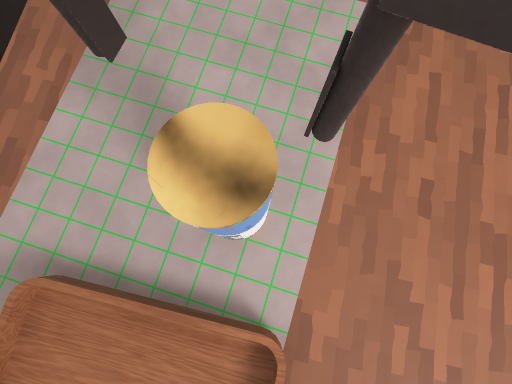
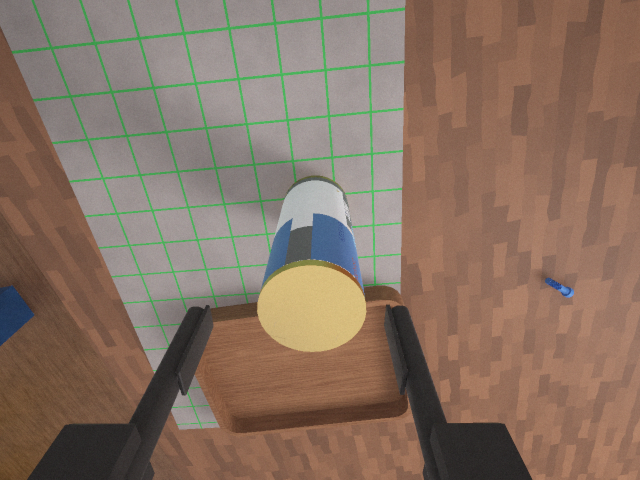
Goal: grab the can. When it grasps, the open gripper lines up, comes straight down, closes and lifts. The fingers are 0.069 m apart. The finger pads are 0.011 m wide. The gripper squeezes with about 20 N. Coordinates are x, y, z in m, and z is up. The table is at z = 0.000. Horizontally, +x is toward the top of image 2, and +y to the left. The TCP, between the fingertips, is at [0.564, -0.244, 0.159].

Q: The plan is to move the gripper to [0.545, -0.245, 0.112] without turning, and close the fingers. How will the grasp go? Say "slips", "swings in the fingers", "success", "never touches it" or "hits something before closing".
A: success
